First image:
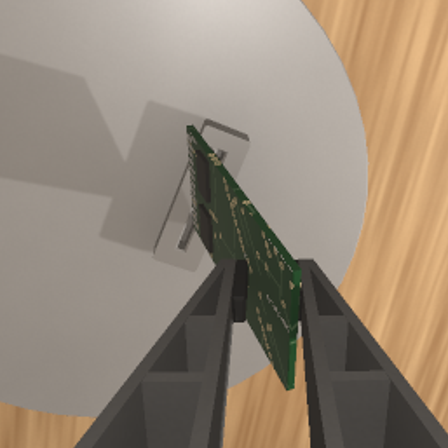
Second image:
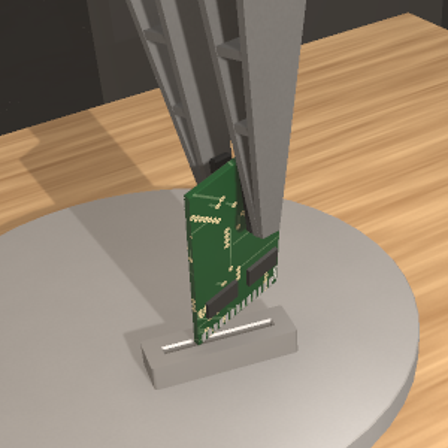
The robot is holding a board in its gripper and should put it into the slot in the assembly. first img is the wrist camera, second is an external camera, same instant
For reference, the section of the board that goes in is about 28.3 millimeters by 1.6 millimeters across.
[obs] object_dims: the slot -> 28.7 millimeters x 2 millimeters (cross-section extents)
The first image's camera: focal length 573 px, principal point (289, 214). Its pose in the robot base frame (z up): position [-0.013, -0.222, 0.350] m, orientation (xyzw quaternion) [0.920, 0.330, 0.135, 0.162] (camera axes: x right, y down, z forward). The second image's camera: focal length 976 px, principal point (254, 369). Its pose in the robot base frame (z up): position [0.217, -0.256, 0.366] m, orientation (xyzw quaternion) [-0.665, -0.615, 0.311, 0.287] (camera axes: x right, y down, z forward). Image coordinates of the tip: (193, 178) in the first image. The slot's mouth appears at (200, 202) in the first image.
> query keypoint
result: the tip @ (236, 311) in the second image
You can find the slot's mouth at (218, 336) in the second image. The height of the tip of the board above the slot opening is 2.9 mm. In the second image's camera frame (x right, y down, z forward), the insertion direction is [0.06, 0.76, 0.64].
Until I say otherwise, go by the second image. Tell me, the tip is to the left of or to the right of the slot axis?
right

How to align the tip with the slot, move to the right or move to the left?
left

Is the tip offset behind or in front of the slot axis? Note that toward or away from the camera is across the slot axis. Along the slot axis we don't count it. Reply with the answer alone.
behind

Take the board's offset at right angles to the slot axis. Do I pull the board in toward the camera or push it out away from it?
Pull it in toward the camera, 5.9 mm.

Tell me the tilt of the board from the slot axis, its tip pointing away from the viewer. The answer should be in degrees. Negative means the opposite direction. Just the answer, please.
20

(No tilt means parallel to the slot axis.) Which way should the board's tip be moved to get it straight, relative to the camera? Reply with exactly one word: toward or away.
toward

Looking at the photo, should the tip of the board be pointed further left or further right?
It should be pointed further right.

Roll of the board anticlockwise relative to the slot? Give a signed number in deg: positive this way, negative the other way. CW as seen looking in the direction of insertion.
25

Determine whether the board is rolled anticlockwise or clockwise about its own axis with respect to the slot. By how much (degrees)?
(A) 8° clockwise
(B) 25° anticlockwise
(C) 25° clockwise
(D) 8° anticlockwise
B

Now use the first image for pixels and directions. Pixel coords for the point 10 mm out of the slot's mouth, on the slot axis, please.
(200, 217)

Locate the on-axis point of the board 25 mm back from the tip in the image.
(228, 233)

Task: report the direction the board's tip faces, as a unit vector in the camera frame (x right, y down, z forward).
[-0.43, -0.52, 0.74]

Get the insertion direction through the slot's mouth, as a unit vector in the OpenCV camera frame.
[-0.14, -0.39, 0.91]

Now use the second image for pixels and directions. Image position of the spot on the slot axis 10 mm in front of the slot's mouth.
(215, 304)

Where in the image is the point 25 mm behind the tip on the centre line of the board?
(236, 252)

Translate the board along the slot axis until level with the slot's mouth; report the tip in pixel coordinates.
(237, 320)

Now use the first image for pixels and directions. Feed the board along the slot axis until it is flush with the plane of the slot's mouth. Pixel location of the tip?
(193, 174)

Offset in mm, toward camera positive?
7.5 mm
